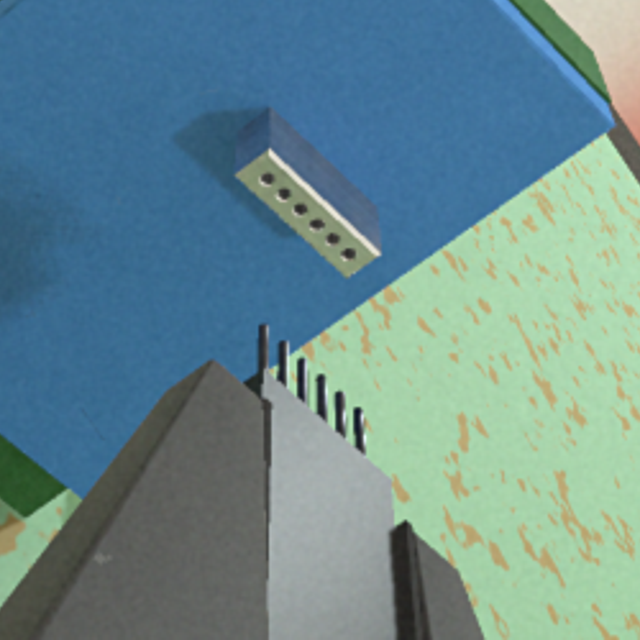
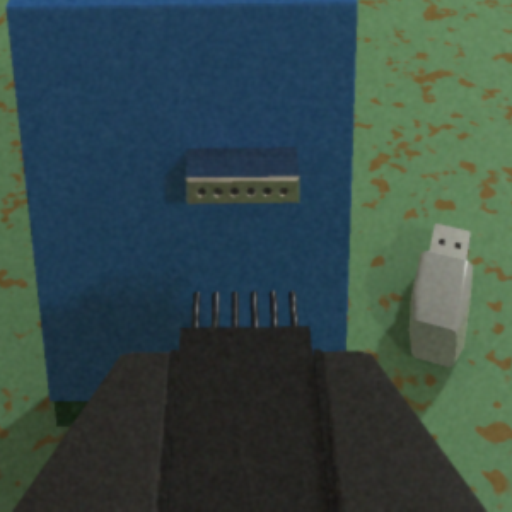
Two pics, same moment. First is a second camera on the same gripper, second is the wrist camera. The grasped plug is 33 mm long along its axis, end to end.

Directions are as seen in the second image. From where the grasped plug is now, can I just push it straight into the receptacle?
Yes. It's lined up and straight, so push it straight in.
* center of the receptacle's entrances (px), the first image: (308, 217)
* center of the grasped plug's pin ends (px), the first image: (311, 370)
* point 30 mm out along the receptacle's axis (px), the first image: (312, 465)
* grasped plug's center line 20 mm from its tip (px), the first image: (315, 580)
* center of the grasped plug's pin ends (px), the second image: (244, 294)
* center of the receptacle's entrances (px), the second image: (242, 192)
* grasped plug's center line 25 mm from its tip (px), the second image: (247, 479)
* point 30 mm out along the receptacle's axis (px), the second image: (245, 358)
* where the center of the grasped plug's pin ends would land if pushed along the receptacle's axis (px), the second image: (242, 191)
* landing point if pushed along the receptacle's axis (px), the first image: (309, 217)
